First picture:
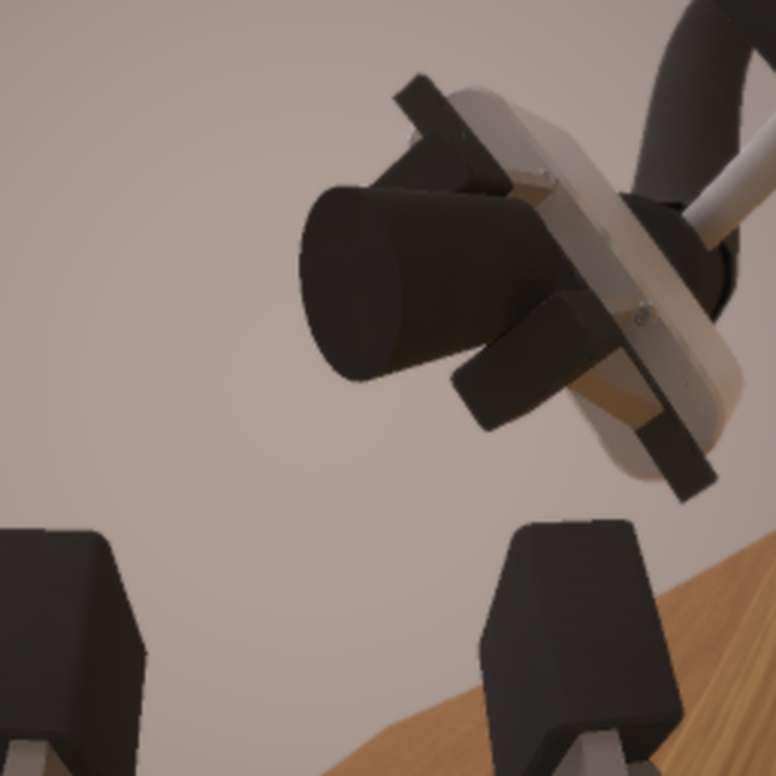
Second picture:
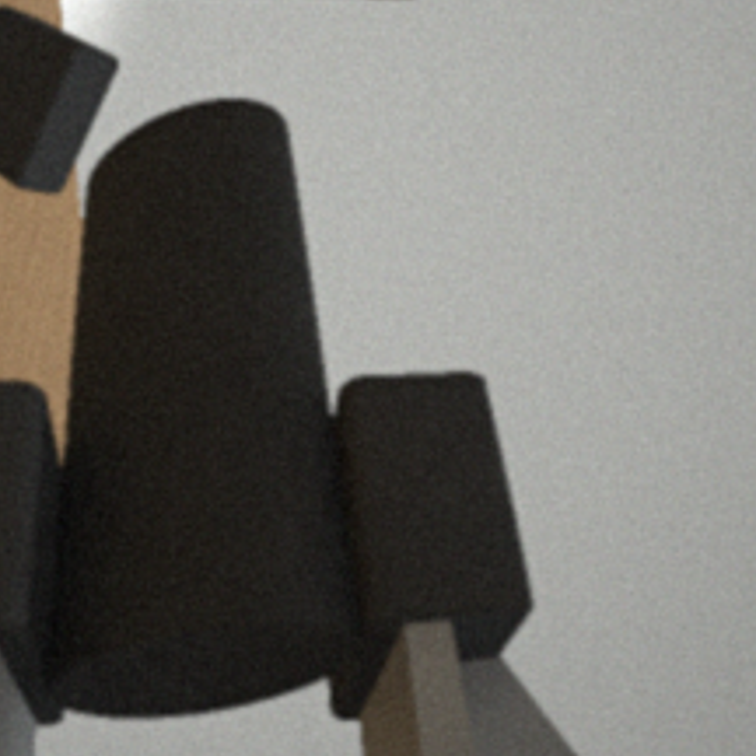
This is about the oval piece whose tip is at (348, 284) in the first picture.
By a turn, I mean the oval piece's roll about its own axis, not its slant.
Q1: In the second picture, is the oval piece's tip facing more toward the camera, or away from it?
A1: away
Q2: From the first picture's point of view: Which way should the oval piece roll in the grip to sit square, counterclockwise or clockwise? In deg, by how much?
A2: 31° counterclockwise
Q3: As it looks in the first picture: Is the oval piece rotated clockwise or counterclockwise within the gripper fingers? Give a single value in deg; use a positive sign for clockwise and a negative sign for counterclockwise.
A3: 31
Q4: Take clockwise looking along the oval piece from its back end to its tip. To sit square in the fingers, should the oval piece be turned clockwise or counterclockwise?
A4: clockwise
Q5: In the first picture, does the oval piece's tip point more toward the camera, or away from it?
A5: toward
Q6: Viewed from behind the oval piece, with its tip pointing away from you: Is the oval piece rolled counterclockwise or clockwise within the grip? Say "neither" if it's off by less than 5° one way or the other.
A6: counterclockwise
